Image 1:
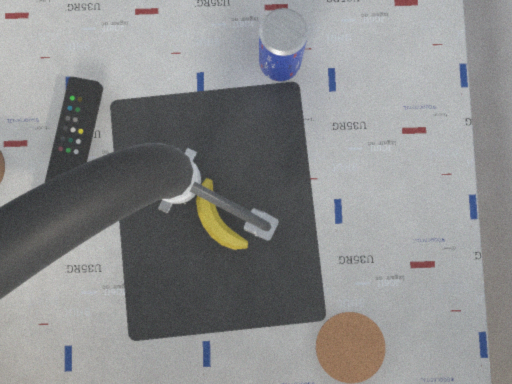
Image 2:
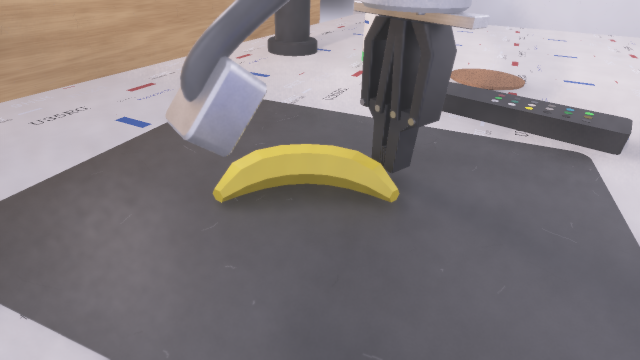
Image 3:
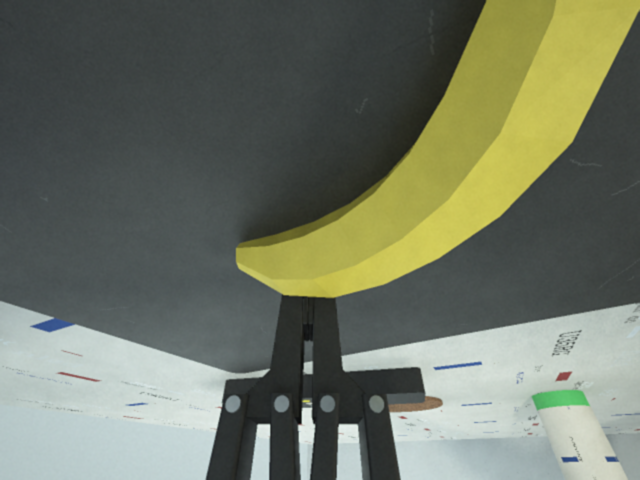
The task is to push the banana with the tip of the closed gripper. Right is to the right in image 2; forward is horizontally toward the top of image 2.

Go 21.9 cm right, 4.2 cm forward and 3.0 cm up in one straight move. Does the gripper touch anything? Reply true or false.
false
